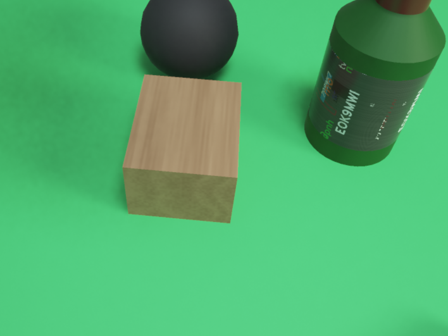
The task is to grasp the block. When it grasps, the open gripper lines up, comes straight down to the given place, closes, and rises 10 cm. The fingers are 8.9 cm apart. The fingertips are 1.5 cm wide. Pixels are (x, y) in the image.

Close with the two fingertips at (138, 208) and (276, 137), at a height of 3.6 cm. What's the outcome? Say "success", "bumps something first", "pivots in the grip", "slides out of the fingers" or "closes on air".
slides out of the fingers
